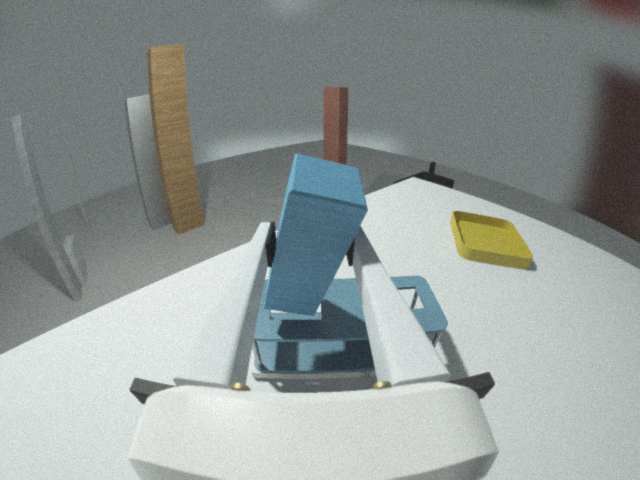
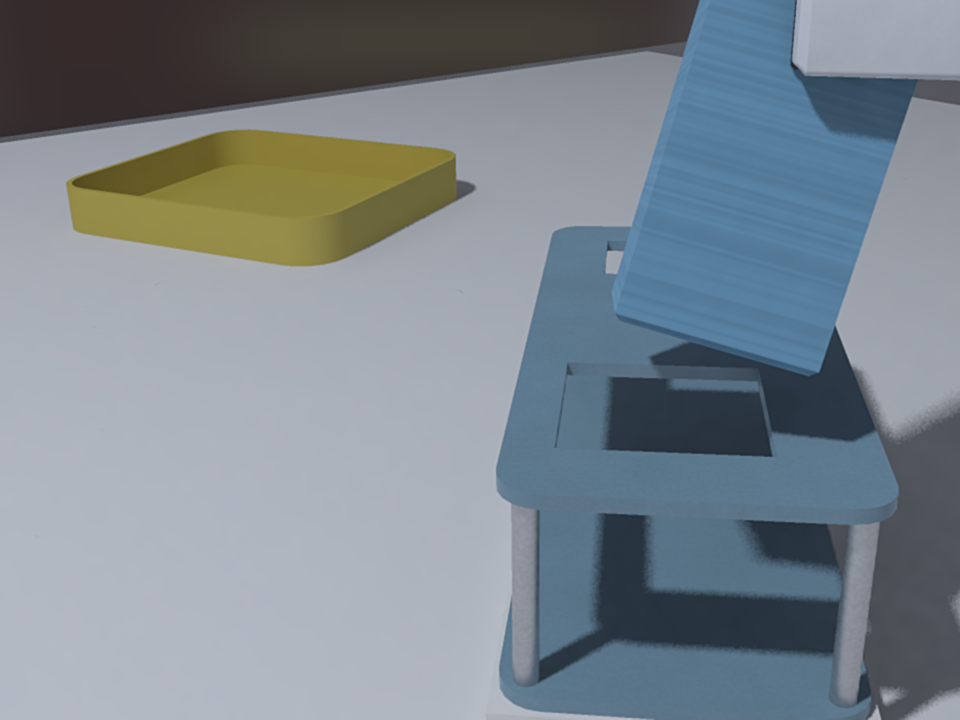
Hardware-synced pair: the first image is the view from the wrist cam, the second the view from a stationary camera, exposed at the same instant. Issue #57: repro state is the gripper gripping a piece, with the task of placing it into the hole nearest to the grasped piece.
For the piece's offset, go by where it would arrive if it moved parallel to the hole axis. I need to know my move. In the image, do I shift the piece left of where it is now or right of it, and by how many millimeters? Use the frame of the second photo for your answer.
Left of it, 7.1 mm
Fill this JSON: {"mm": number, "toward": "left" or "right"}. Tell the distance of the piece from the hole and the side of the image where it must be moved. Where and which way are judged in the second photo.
{"mm": 7.1, "toward": "left"}
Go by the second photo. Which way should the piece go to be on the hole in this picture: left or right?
left
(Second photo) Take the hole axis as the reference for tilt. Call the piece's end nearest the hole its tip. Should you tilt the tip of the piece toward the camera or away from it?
away
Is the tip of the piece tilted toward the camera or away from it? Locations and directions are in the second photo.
toward
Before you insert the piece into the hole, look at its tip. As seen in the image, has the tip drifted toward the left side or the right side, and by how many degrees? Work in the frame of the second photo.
The left side, 14 degrees
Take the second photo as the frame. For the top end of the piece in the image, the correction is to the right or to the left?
left
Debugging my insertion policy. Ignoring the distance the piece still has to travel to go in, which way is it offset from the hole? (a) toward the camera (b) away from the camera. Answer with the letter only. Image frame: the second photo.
a
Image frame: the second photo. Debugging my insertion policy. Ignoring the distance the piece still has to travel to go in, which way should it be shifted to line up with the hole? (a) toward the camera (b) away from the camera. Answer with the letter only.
b
